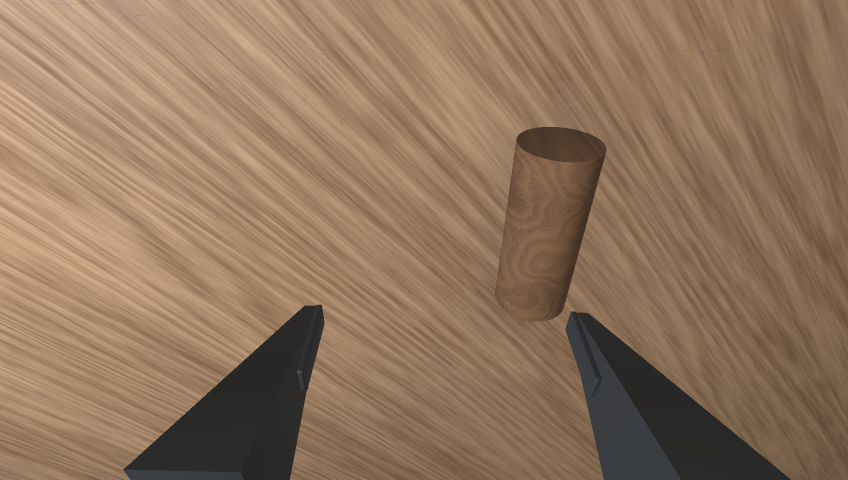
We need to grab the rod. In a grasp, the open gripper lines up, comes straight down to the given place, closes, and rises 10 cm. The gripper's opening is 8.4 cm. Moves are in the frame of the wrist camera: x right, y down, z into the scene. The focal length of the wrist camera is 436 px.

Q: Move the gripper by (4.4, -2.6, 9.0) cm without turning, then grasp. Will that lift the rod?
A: Yes.

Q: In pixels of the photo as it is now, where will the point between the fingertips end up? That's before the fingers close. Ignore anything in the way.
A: (517, 240)
